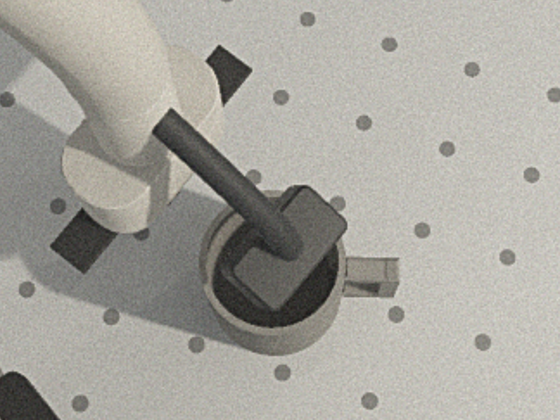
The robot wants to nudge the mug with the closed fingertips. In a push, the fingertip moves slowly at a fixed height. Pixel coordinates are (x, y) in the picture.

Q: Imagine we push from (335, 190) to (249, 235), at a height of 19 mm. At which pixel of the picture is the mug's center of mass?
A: (286, 278)

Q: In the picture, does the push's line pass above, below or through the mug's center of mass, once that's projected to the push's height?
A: Above it

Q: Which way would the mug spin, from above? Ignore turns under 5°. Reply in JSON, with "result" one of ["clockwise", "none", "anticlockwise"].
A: {"result": "anticlockwise"}
